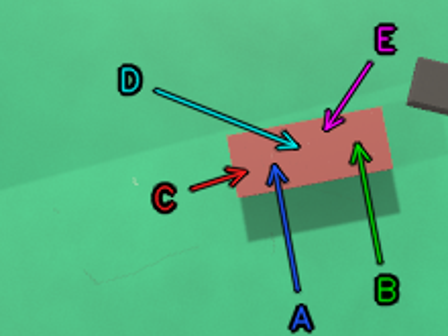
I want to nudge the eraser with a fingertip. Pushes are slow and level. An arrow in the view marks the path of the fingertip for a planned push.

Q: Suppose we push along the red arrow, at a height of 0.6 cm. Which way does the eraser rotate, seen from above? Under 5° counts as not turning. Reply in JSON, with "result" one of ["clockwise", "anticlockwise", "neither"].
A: {"result": "neither"}

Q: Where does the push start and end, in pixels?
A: From (192, 189) to (244, 172)
